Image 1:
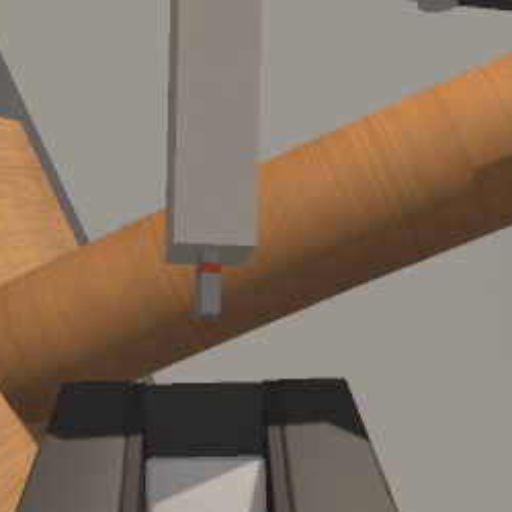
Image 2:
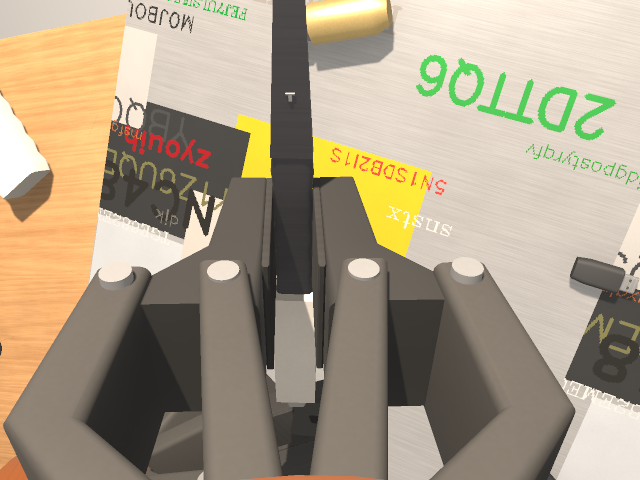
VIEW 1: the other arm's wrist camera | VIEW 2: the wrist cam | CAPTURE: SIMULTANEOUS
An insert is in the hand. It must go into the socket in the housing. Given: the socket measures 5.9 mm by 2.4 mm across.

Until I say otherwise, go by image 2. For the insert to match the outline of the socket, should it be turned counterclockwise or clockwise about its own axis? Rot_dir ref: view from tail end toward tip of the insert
clockwise

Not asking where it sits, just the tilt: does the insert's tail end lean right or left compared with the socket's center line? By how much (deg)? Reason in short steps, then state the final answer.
Tip at (296, 404)
50 mm back along its center line: (293, 253)
If it were straight, that would be at (295, 246)
The difference has a component of 0.9 px left
At about 4.89 px/mm, that's 0.9 / 4.89 = 0.2 mm
Its tail end leans asin(0.2 / 50) = 0° that way
Answer: 0°

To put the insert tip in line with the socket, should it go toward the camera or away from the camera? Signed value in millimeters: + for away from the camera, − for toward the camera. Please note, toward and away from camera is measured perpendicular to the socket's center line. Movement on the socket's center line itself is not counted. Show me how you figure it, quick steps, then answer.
Image 2: tip at (296, 404), socket at (319, 419)
Image 1: tip at (207, 317), socket at (202, 389)
Let g be the gap along the axis, d the offset away from image 2's camera, and s the offset to the right in image 2
s ≈ -6.0 mm
In image 2 it looks 3.7 mm out along the axis: 0.61 g + 0.8 d + 0.02 s = 3.7
In image 1 it looks 6.4 mm out along the axis: 1.0 g + 0.01 d - 0.08 s = 6.4
Solving: g = 5.9 mm, d = 0.3 mm
Answer: -0.3

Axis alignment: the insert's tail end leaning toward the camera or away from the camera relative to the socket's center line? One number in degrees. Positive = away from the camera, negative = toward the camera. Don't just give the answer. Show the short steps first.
If it were straight, the insert would be seen about 39° from end-on
It's seen about 36° from end-on
Its tail end leans 39 - 36 = 3° toward the camera, so its tip points away from the camera
Answer: -3

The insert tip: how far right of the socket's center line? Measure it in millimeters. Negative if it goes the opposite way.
-6.0

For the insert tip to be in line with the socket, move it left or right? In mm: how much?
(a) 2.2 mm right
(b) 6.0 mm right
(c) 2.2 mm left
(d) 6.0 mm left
b
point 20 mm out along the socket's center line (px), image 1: (197, 176)
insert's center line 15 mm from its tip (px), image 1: (211, 148)
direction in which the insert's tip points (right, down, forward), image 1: [-0.02, 1.00, 0.00]
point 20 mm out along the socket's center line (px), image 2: (321, 367)
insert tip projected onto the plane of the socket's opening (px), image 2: (296, 418)
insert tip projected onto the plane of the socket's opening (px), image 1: (209, 383)
